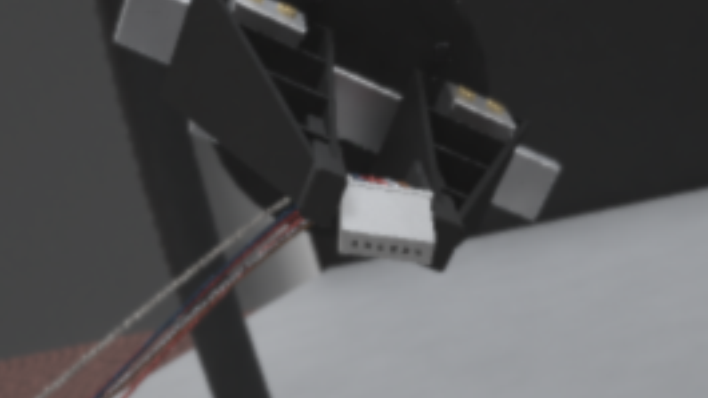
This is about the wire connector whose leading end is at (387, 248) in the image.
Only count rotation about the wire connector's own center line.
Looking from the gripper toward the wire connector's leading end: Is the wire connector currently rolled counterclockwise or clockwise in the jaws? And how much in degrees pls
Clockwise, 15°
